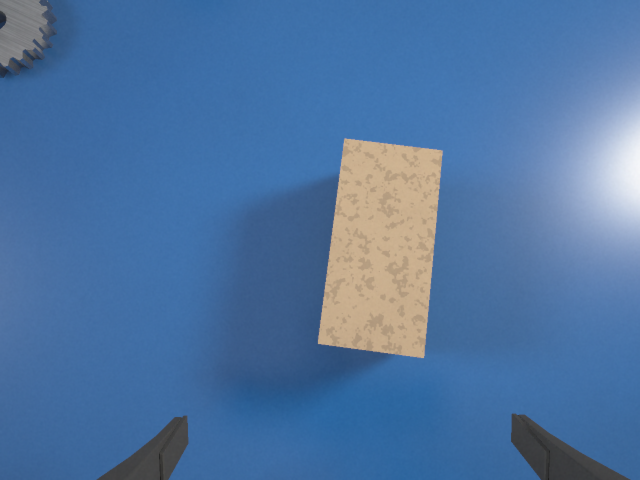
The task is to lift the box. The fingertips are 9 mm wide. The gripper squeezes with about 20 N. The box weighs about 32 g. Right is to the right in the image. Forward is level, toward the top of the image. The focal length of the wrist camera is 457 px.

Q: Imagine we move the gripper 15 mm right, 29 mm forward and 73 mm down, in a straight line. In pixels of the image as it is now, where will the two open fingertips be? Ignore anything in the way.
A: (265, 332) and (477, 330)

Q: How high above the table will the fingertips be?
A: -17 mm

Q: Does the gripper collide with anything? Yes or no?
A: Yes
